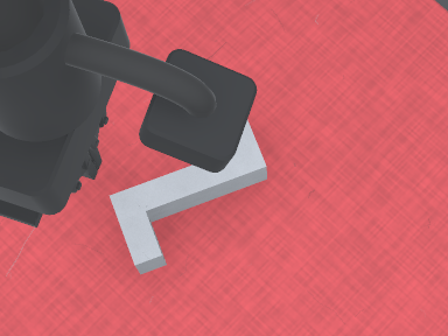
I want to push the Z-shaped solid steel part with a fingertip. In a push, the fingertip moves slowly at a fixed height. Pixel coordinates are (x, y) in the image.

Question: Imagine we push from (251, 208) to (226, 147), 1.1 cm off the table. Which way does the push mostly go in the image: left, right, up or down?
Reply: up

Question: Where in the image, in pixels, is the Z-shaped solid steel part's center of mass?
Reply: (190, 187)

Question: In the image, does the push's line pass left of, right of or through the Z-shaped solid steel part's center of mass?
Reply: Right of it

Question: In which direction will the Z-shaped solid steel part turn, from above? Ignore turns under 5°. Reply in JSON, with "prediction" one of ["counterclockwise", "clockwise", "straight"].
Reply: {"prediction": "counterclockwise"}
